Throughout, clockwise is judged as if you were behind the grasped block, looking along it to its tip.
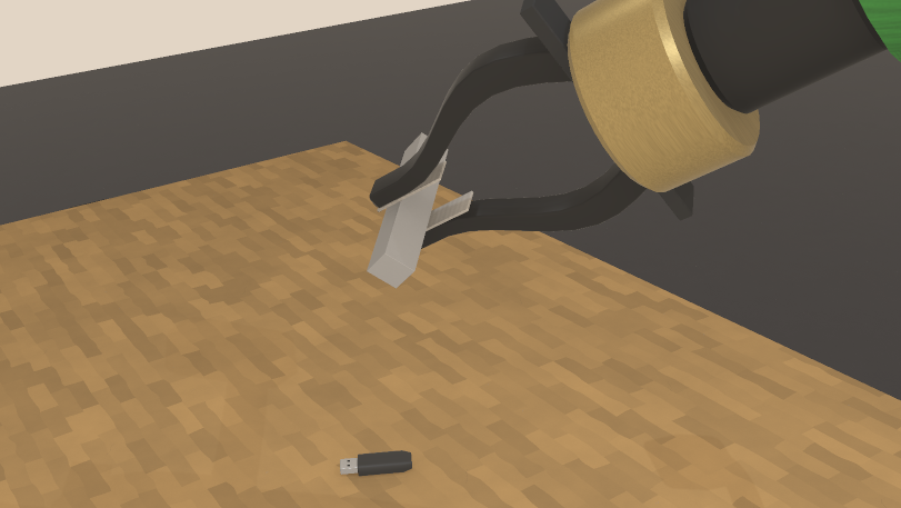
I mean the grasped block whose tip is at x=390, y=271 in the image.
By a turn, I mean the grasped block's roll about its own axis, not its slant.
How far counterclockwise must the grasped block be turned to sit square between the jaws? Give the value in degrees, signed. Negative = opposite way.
16
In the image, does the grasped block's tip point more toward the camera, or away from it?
Toward
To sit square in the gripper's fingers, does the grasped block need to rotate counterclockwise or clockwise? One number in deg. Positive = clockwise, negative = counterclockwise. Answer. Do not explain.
-16
